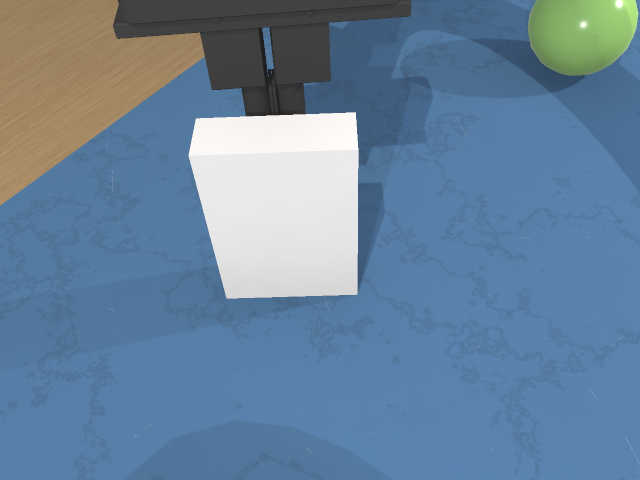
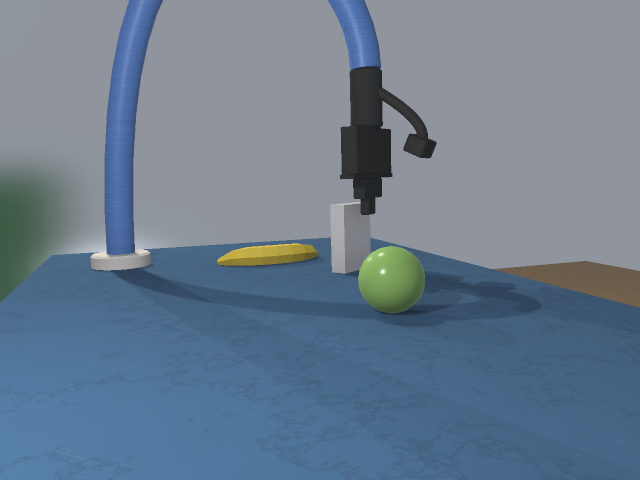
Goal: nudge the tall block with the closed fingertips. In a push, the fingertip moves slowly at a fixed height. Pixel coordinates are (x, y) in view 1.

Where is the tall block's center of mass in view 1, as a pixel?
(284, 215)
